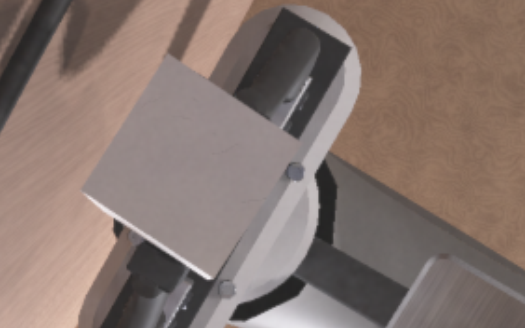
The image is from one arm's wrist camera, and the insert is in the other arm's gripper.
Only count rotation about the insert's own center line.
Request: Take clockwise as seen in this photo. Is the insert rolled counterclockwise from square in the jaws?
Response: no
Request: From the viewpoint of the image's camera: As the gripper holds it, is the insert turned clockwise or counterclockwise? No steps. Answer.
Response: clockwise
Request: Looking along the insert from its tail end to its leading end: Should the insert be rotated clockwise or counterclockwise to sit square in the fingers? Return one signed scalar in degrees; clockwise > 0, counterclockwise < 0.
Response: 3
